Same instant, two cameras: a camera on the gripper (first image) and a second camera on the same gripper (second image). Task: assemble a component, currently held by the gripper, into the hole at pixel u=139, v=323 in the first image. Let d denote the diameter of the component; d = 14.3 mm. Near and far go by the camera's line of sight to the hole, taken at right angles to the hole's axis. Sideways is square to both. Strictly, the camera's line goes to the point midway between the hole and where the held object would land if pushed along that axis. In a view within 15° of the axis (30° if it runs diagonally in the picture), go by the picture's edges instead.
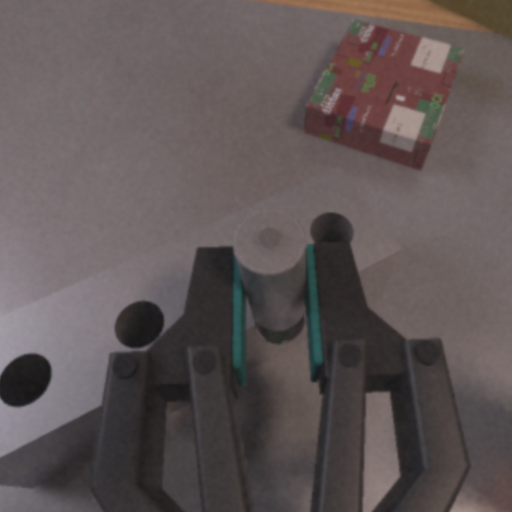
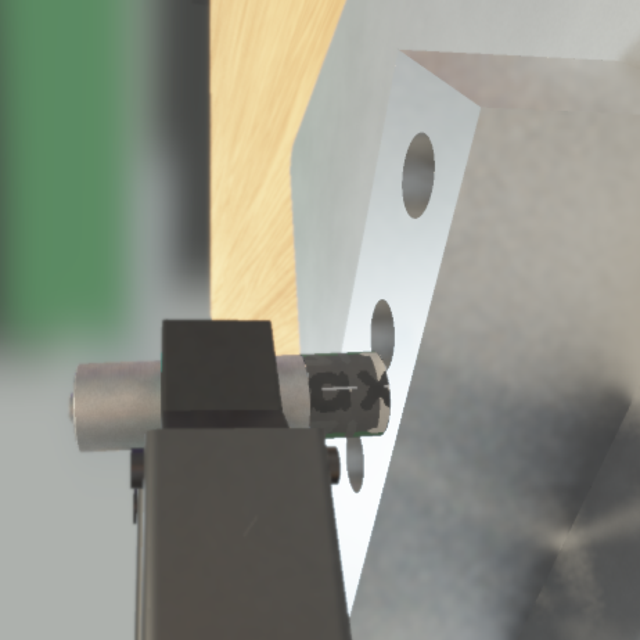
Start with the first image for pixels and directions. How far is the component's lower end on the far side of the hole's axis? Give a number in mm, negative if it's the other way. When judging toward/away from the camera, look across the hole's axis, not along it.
-19

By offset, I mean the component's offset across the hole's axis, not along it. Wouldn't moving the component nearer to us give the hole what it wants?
No

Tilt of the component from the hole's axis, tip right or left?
right

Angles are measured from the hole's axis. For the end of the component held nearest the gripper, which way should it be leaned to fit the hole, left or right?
right

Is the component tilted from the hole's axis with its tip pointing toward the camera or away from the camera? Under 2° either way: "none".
none
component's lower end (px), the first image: (279, 319)
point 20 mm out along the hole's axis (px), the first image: (120, 298)
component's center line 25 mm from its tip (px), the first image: (275, 287)
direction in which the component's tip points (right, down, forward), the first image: [0.03, 0.51, 0.86]
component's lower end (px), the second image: (378, 393)
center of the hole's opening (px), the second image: (354, 459)
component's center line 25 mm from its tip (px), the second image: (231, 400)
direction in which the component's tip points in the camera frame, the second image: [1.00, -0.04, 0.09]
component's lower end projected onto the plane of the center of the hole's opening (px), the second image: (418, 393)
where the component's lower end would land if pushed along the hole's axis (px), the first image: (280, 327)

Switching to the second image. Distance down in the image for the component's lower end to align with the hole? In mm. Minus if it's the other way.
+13

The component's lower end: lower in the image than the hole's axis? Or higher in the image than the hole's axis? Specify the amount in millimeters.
13 mm higher

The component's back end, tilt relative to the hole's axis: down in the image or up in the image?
down

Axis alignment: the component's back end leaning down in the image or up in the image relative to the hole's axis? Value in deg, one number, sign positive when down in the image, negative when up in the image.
+2
